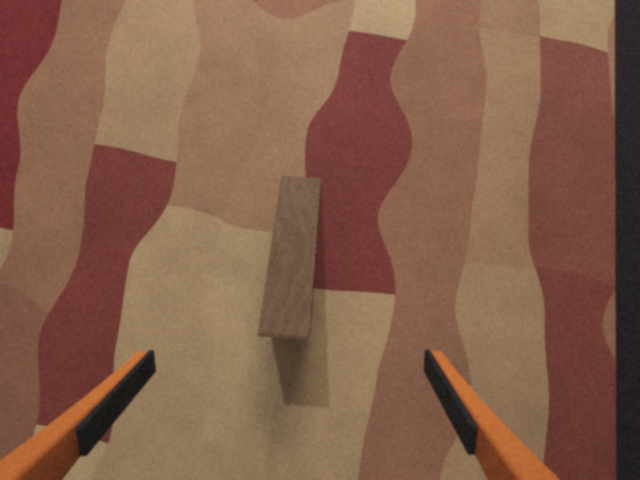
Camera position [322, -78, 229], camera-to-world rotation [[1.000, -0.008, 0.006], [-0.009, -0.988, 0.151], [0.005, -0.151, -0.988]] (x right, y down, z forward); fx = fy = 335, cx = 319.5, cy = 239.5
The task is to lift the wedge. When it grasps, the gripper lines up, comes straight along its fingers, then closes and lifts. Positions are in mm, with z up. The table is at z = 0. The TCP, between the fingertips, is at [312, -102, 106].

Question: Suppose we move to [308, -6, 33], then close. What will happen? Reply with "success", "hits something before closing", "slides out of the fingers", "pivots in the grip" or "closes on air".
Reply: closes on air
